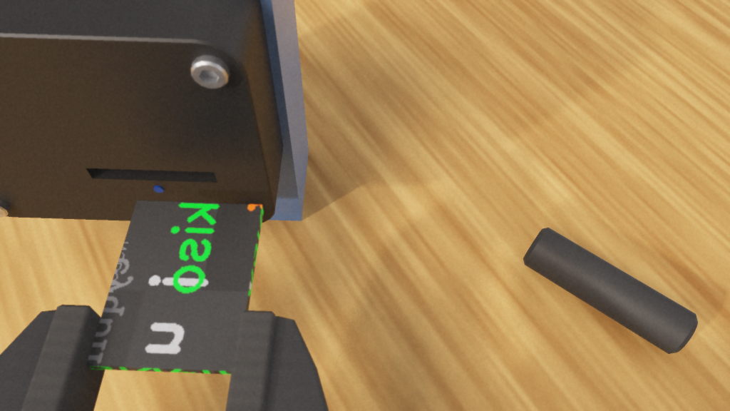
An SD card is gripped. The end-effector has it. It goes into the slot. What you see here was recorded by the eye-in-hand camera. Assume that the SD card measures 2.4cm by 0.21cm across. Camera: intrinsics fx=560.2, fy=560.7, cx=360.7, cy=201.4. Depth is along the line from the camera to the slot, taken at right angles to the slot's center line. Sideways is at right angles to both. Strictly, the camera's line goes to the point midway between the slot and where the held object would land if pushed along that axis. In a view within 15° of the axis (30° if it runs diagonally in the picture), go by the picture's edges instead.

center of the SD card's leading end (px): (200,204)
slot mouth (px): (152,175)
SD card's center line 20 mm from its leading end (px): (178,301)
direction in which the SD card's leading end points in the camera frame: [0.03, -0.83, 0.56]
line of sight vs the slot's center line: 57 deg
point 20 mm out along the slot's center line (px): (126,264)

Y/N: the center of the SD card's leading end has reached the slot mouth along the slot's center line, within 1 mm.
no
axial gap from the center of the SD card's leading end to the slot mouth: 6.9 mm
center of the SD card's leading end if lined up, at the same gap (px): (144,204)

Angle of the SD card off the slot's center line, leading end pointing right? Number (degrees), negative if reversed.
0

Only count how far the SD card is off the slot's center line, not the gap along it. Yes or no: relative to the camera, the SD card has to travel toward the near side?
No

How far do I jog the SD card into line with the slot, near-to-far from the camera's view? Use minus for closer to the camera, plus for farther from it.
+4.6 mm

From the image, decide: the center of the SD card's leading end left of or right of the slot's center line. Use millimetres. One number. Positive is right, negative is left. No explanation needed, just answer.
10.1

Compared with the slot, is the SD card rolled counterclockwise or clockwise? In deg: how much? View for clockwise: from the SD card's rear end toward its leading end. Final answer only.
0 deg
